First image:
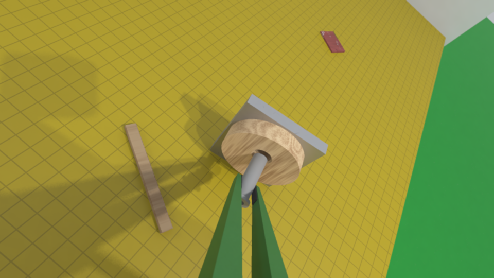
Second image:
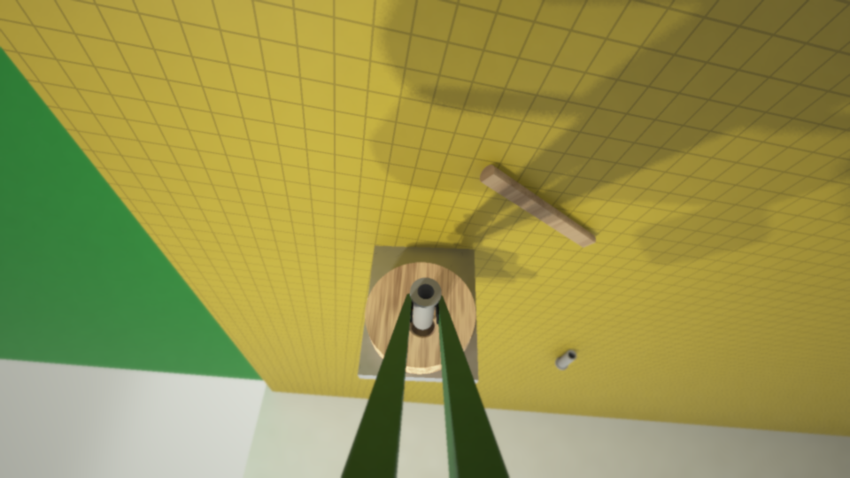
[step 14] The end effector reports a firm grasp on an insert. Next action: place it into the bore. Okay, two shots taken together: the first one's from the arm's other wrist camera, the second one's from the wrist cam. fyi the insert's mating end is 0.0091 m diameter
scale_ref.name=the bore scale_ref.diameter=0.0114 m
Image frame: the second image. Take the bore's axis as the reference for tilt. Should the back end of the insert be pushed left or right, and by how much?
Left, 3°
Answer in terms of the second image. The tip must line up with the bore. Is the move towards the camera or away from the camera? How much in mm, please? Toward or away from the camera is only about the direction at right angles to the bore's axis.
Towards, 1.6 mm
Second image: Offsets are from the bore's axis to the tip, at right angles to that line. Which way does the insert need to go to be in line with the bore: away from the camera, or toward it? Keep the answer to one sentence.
It needs to go toward the camera.
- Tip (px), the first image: [260, 158]
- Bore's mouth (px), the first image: [261, 156]
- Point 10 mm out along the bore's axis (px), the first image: [255, 169]
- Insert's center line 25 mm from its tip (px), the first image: [243, 191]
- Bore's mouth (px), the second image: [422, 323]
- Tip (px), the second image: [422, 319]
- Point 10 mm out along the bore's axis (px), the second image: [422, 315]
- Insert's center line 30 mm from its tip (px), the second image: [425, 293]
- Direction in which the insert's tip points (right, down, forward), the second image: [-0.04, 0.53, 0.85]
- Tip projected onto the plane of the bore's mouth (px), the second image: [422, 320]
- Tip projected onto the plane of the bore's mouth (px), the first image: [260, 157]
